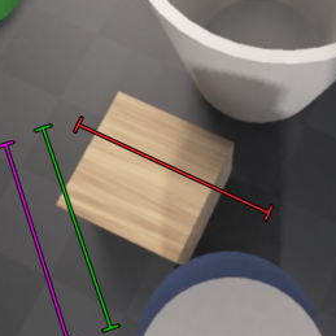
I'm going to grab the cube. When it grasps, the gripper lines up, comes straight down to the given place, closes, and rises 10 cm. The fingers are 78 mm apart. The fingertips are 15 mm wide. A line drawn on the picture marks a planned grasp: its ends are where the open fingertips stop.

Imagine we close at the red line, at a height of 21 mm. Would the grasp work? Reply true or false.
true
